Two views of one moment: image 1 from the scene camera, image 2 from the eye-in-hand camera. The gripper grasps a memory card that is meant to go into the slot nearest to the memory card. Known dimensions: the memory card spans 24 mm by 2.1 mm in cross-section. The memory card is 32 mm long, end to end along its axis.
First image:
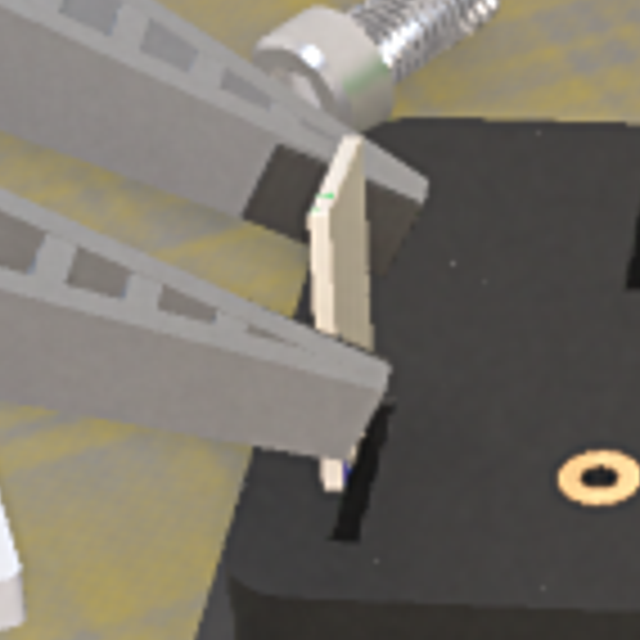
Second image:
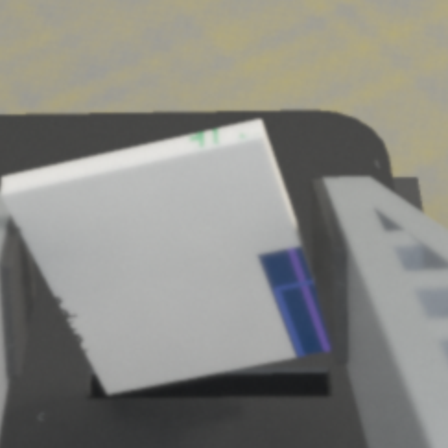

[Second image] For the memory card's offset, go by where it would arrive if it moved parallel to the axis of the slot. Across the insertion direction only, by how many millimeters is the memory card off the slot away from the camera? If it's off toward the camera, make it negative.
-1 mm

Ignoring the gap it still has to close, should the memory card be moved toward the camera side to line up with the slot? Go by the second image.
No

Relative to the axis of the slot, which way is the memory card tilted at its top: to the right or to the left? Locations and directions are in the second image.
left

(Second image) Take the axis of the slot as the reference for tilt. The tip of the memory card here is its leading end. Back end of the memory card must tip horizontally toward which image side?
Right

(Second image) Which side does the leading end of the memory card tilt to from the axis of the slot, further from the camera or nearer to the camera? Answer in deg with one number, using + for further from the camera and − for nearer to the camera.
1

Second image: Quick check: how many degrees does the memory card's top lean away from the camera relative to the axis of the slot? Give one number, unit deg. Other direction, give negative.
-1

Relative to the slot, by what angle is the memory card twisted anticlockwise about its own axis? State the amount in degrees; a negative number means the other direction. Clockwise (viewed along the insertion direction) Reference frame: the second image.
2

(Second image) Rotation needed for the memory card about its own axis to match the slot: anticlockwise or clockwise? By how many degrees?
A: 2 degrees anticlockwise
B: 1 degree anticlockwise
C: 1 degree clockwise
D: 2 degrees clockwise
D
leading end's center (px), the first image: (350, 444)
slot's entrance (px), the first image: (362, 468)
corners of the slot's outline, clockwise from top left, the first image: (368, 400), (394, 400), (356, 540), (330, 539)
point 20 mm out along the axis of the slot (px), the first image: (348, 325)
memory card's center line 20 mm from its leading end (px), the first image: (341, 277)
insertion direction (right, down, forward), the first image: [0.02, 0.82, 0.56]
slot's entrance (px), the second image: (208, 383)
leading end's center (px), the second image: (220, 364)
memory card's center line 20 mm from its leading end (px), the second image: (166, 241)
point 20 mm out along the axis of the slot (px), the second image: (206, 258)
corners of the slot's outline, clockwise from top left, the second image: (90, 372), (326, 370), (328, 393), (89, 396)
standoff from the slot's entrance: 4 mm
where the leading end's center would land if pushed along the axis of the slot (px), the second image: (220, 390)
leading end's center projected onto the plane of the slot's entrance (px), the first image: (353, 475)
